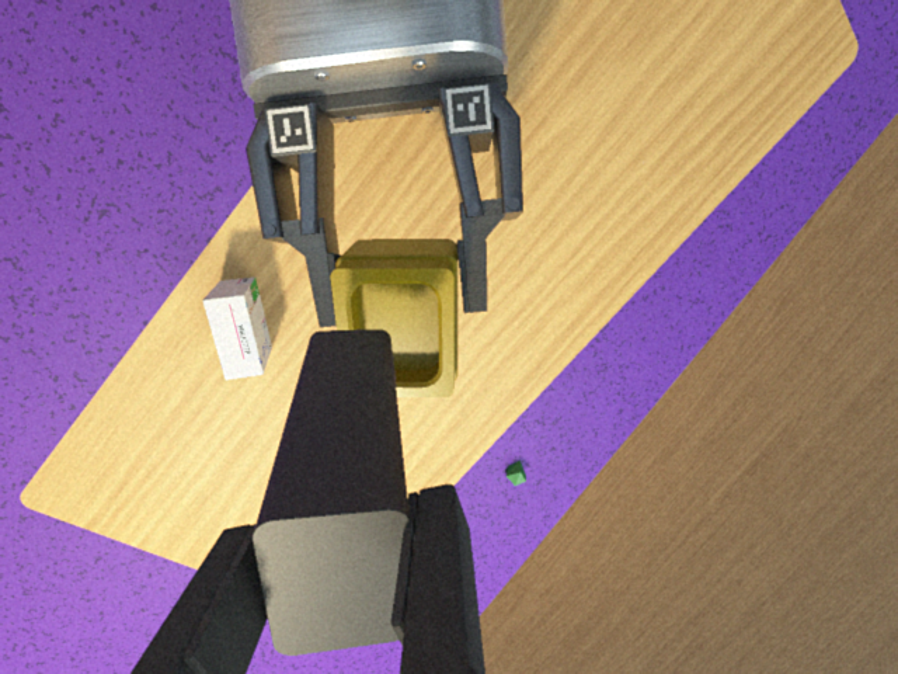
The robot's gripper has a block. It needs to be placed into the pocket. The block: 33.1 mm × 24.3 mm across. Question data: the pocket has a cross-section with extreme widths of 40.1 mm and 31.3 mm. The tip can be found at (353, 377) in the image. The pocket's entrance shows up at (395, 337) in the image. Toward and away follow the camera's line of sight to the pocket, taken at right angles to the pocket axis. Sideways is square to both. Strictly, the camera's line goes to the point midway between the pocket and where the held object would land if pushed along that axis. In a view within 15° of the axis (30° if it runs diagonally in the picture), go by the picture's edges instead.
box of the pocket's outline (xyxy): [347, 284, 439, 384]
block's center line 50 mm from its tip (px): (345, 492)
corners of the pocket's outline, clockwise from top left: (347, 284), (437, 284), (439, 384), (358, 384)
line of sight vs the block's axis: 29°
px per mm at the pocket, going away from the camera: 2.5
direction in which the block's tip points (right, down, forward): [-0.16, -0.41, 0.90]
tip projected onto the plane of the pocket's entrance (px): (368, 341)
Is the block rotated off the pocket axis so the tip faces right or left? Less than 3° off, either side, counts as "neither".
left
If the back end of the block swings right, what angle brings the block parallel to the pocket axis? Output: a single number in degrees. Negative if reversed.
-10
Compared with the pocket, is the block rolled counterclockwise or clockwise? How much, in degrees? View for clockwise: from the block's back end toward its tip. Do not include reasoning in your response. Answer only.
clockwise, 3°
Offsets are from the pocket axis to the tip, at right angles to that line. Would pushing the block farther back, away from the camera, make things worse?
Yes
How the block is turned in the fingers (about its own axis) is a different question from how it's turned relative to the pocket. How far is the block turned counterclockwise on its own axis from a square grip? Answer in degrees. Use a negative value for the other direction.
-18
